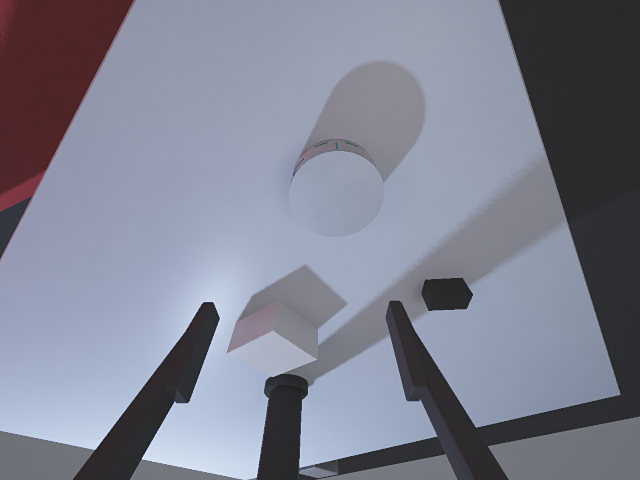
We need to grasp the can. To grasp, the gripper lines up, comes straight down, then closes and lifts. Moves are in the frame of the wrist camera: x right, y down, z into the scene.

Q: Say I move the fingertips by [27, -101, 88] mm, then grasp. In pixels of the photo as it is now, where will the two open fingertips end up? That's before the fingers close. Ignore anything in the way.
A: [286, 171] and [390, 170]

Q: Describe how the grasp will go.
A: It's held firmly, and lifts cleanly.

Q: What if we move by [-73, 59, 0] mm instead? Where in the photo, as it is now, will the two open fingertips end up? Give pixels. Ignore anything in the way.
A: [85, 416] and [255, 414]

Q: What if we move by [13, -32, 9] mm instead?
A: [246, 251] and [405, 250]
